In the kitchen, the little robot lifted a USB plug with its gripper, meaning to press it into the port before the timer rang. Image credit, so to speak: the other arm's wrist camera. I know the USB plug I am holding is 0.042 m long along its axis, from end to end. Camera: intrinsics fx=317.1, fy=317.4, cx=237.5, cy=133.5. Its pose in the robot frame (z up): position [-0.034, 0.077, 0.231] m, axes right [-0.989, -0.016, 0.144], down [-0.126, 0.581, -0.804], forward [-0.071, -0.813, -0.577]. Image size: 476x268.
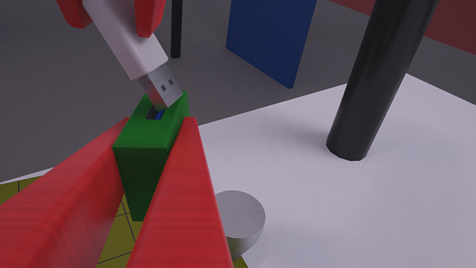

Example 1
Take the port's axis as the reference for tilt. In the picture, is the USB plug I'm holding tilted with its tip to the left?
No

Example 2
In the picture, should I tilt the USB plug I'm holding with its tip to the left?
Yes

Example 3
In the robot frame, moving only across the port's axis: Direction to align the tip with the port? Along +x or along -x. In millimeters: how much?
+x, 4.7 mm

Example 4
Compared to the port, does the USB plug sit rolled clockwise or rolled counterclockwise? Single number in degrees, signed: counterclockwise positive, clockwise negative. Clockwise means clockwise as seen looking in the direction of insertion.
-12

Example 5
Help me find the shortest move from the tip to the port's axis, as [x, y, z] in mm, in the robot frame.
[4.7, 0.7, -0.7]

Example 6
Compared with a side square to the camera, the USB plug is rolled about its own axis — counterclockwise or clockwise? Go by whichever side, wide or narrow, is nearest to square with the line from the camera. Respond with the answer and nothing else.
clockwise

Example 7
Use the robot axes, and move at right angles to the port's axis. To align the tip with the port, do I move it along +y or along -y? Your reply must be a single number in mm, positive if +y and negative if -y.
0.7

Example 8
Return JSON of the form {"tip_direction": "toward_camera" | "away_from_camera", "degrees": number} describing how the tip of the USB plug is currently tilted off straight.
{"tip_direction": "toward_camera", "degrees": 18}

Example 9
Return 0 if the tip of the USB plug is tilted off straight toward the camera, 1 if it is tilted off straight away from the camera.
0
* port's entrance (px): (157, 109)
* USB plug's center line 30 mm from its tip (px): (118, 16)
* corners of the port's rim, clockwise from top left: (154, 100), (169, 100), (160, 119), (144, 119)
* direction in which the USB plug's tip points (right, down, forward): [0.45, 0.82, 0.34]
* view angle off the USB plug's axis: 81 degrees
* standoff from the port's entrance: 2.4 mm
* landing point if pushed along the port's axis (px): (172, 108)
